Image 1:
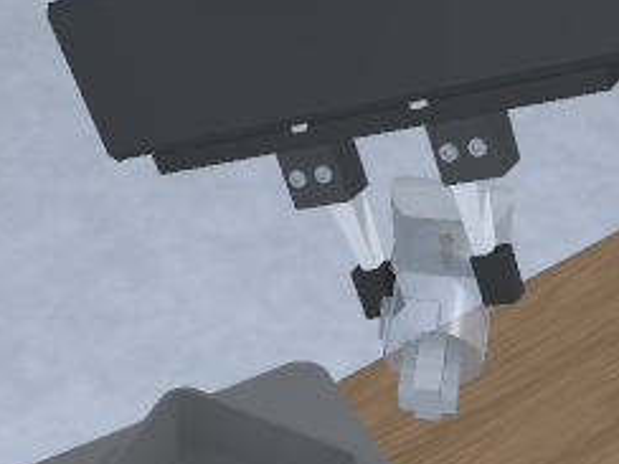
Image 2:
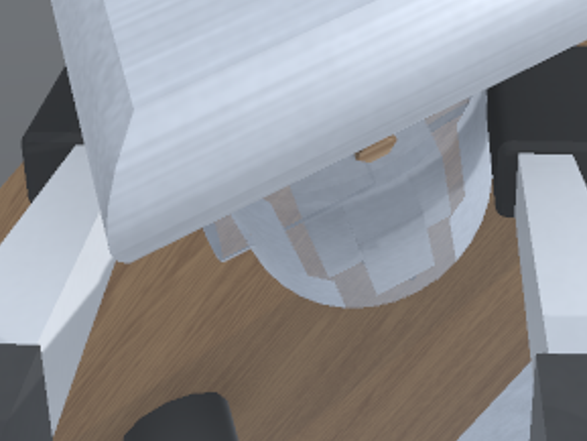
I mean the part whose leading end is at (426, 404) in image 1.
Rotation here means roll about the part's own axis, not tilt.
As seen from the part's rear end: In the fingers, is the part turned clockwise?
No

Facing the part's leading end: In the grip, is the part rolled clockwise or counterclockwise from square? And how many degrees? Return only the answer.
Clockwise, 26 degrees

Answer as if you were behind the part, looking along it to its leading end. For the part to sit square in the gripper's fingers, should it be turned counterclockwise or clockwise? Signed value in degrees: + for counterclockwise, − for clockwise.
-26
